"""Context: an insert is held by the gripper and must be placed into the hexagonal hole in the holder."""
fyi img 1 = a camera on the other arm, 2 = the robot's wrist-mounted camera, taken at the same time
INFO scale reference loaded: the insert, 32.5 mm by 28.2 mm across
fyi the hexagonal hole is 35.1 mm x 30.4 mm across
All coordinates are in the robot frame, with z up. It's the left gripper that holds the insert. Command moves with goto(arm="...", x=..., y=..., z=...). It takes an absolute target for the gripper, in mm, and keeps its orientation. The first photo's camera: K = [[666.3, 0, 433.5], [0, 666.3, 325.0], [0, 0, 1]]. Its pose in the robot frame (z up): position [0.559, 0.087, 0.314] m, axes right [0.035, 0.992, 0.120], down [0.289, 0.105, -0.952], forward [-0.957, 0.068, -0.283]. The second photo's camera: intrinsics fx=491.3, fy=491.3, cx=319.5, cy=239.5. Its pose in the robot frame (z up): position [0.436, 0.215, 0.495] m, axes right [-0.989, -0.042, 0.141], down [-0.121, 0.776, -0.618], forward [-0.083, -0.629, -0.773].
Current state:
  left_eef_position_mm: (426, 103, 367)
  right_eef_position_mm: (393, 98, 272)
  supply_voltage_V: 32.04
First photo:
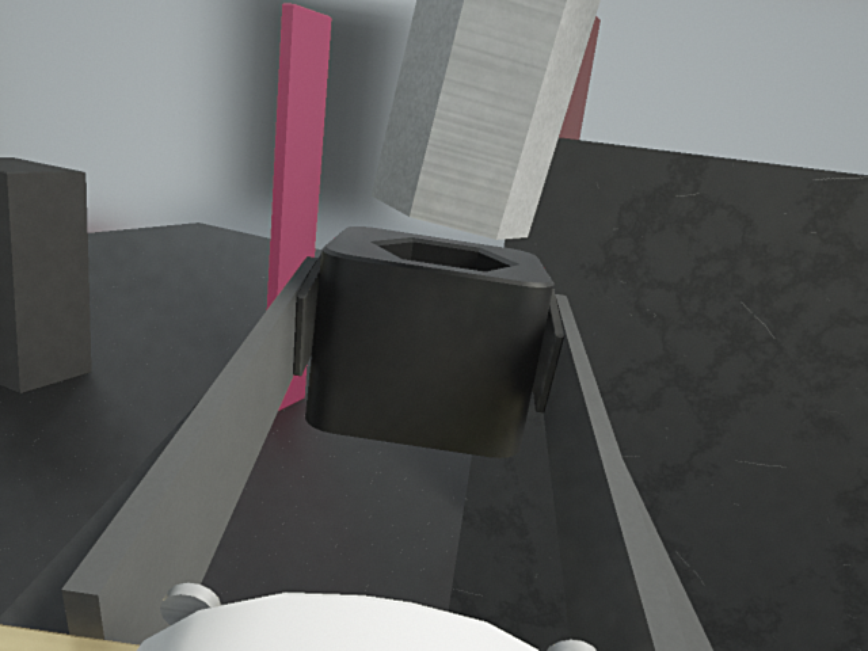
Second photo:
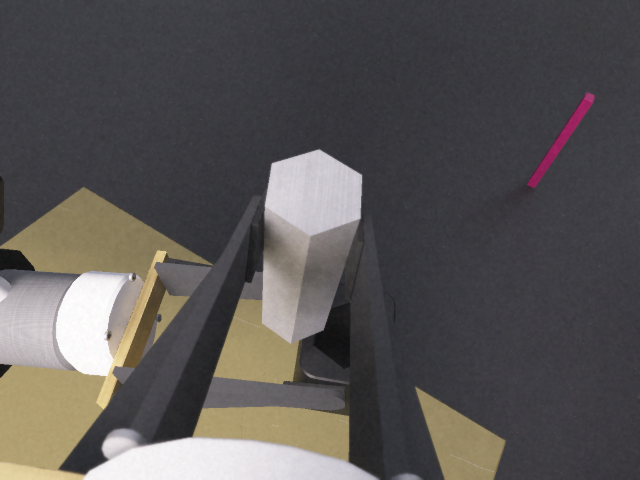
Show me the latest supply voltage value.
32.04 V
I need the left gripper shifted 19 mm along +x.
goto(arm="left", x=445, y=103, z=367)
